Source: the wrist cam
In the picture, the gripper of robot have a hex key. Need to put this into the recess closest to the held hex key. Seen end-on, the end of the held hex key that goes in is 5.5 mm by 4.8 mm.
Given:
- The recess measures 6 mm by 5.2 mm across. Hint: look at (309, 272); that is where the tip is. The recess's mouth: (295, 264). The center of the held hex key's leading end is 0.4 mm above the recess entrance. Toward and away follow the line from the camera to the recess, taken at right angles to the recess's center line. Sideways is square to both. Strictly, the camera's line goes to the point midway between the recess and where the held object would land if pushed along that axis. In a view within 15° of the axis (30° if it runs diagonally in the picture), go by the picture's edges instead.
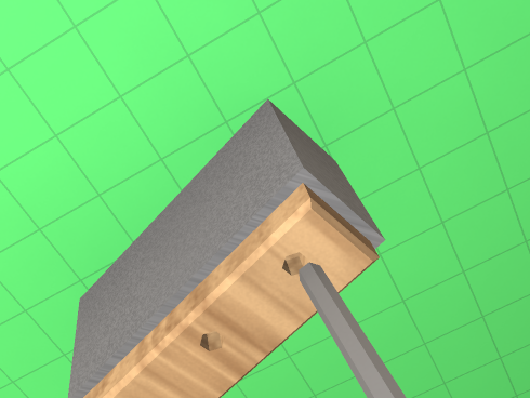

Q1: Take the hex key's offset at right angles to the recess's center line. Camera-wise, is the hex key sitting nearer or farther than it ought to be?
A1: farther
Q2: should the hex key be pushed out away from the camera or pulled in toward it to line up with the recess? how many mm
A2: pulled in toward the camera, 3 mm
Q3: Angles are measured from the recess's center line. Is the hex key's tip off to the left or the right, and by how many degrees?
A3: The left, 5°
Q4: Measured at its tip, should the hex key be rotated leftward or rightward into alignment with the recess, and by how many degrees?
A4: Rightward, 5°
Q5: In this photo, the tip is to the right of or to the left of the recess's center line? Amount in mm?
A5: Right, 2 mm
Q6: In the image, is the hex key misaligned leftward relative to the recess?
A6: No
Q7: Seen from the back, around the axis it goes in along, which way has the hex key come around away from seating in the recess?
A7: Counterclockwise
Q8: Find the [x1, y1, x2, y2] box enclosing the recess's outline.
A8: [282, 252, 308, 275]
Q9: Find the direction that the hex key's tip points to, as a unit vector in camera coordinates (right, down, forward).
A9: [-0.16, -0.50, 0.85]
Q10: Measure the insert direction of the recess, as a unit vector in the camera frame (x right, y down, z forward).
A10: [-0.08, -0.53, 0.85]
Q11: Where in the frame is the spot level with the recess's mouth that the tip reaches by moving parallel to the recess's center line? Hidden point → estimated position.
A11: (309, 271)
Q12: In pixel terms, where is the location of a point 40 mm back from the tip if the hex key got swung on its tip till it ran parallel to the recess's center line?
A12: (359, 395)
